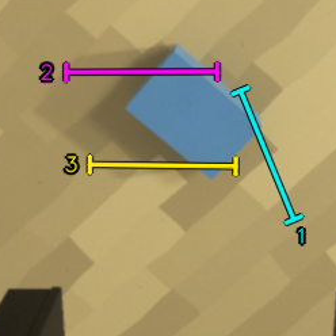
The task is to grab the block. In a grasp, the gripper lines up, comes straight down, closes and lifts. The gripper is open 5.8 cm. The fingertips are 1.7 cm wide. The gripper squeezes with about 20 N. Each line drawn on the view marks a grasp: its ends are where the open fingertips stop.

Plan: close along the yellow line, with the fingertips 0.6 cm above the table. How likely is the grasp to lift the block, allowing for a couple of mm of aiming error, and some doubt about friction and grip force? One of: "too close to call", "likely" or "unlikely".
unlikely
